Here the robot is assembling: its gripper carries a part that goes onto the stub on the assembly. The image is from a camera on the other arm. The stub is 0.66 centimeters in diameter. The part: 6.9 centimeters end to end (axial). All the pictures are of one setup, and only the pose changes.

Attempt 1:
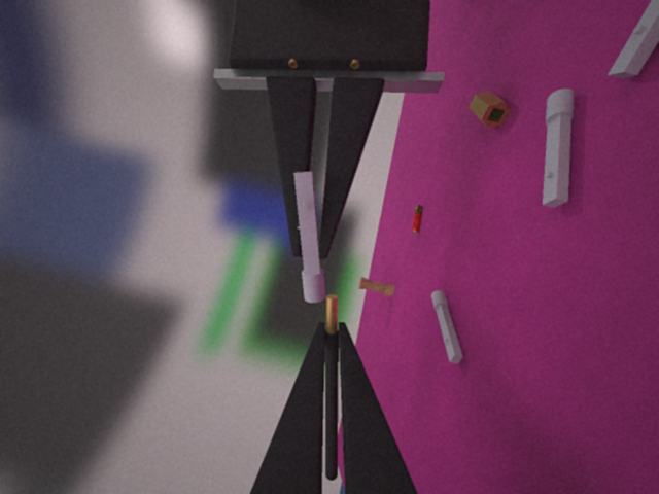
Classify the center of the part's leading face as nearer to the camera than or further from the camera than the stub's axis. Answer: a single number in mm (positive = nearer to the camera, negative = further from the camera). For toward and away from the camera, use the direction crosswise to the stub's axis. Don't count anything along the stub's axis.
3

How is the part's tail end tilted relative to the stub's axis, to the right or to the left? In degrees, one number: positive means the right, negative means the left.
-4.1
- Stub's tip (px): (331, 296)
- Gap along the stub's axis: 1 mm

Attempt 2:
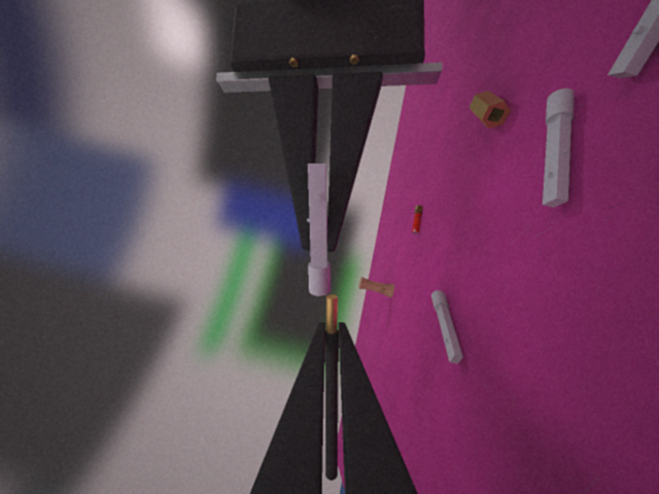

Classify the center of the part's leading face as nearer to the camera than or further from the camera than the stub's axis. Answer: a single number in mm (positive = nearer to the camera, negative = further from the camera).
2

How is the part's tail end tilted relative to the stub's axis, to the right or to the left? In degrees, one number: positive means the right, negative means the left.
-0.5
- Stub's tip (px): (331, 296)
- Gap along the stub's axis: 5 mm

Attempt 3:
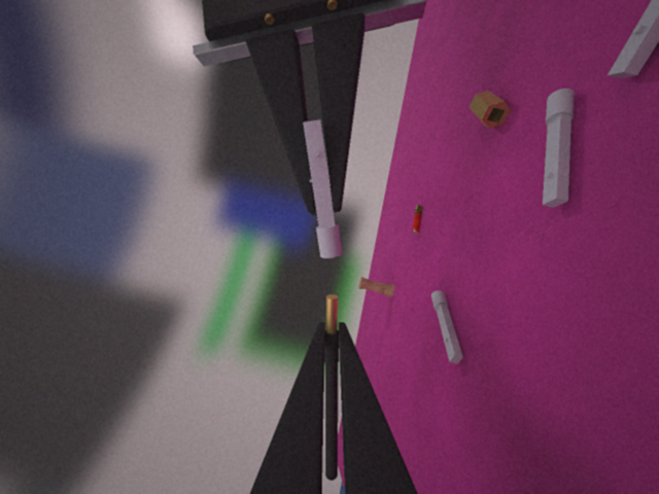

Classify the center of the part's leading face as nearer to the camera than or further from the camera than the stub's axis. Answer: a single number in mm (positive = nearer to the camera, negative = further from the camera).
2

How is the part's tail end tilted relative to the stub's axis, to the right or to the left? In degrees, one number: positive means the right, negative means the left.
-8.1
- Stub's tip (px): (331, 296)
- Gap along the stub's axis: 25 mm

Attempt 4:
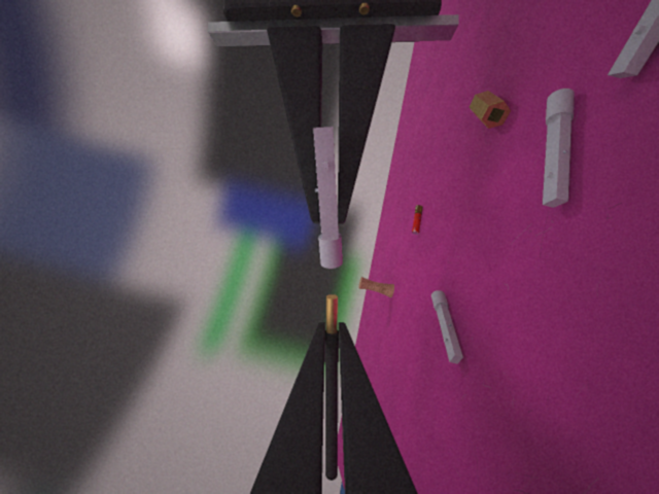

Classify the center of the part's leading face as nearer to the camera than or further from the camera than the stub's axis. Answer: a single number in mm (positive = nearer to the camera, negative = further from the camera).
2

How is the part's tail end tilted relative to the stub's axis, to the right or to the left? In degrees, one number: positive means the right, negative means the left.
-3.4
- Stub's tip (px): (331, 296)
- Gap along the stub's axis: 21 mm

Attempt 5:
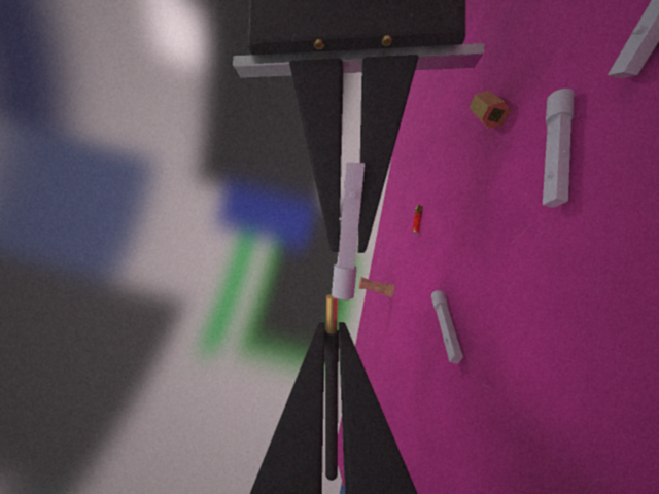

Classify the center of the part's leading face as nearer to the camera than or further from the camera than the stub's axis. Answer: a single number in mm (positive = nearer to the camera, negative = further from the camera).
11

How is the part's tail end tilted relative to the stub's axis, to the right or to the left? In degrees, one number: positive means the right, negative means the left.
4.6
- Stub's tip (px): (331, 296)
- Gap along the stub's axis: 5 mm

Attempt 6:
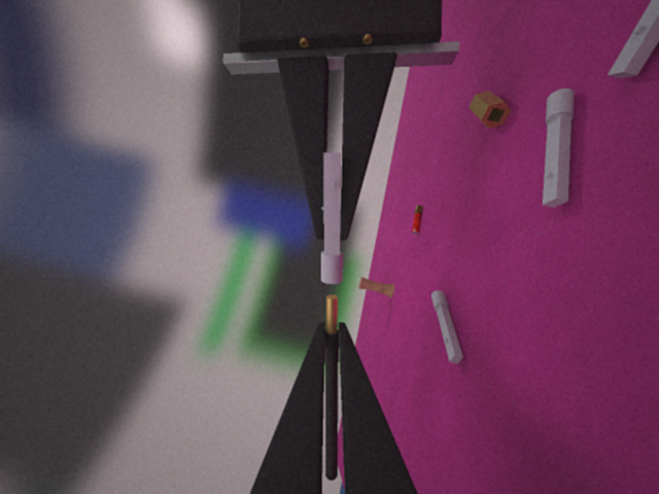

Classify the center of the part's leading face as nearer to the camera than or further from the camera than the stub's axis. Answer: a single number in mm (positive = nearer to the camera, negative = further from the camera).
0

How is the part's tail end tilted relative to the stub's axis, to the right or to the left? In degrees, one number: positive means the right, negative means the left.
0.0
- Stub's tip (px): (331, 296)
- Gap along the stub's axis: 10 mm

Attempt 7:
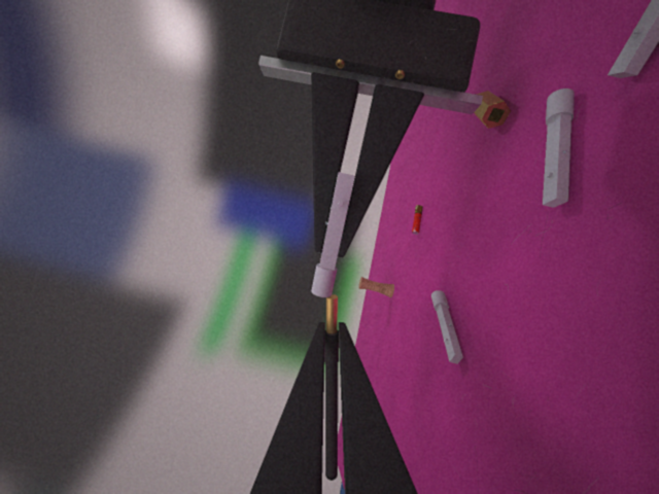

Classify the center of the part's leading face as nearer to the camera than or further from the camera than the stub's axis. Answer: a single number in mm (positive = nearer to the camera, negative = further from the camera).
-2

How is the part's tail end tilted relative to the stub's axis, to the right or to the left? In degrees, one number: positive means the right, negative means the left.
11.5
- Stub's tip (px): (331, 296)
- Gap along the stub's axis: 1 mm

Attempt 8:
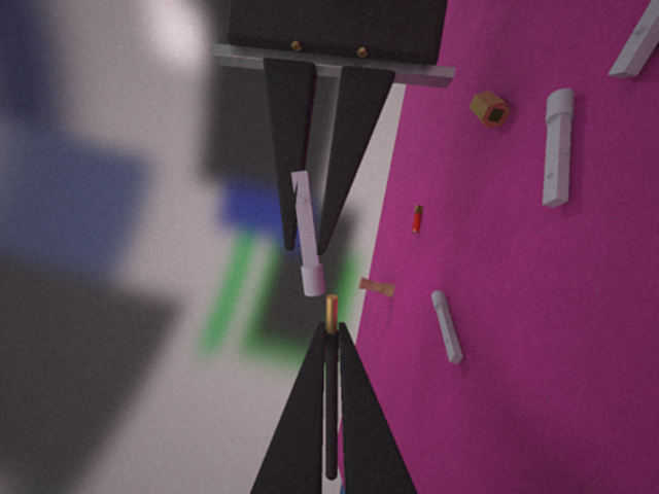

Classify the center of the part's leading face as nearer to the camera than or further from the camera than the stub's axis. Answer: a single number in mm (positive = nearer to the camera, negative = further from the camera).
-1

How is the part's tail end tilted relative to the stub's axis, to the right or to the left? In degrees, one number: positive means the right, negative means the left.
-6.5
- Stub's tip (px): (331, 296)
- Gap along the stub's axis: 2 mm
